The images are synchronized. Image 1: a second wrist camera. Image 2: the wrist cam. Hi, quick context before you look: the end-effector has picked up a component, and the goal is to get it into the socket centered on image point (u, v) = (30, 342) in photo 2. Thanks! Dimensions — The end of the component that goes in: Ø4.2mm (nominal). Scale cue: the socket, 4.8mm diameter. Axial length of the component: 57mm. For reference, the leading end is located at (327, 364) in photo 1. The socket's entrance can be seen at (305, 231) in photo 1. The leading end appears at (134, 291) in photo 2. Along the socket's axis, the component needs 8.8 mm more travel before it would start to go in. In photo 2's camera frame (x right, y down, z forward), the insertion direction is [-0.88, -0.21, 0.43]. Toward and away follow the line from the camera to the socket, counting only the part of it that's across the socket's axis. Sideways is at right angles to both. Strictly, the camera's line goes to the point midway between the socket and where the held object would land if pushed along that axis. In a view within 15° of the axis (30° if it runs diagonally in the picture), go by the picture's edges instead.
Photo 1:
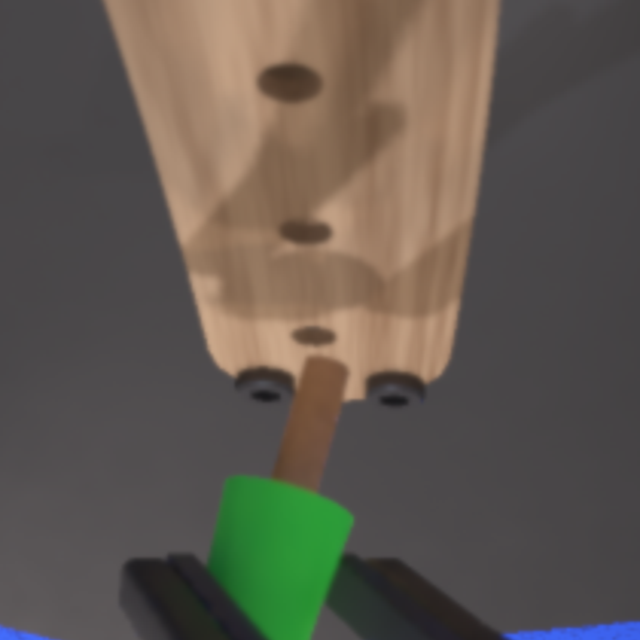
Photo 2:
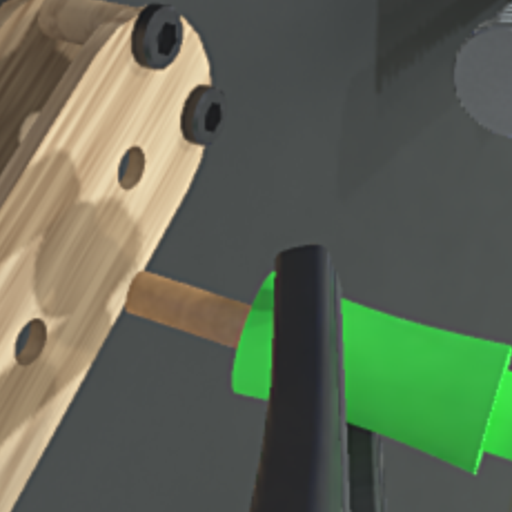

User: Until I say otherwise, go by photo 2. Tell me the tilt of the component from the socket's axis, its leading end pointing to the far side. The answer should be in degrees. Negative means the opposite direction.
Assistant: -14

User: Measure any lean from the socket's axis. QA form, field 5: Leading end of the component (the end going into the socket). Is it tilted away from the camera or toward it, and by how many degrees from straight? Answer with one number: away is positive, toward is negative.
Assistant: -14°

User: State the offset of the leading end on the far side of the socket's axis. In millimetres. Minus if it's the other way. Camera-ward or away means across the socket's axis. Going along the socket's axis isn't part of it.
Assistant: 0.4

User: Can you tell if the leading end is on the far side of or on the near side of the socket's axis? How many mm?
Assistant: Far side, 0.4 mm

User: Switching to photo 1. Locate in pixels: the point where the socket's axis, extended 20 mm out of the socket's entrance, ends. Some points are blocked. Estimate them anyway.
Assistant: (300, 456)

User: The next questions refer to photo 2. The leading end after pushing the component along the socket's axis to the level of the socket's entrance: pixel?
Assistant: (61, 267)

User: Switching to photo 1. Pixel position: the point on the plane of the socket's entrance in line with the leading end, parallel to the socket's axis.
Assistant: (328, 274)

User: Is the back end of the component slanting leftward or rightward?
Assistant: It slants leftward.

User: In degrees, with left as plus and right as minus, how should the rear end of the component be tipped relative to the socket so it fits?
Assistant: -13°
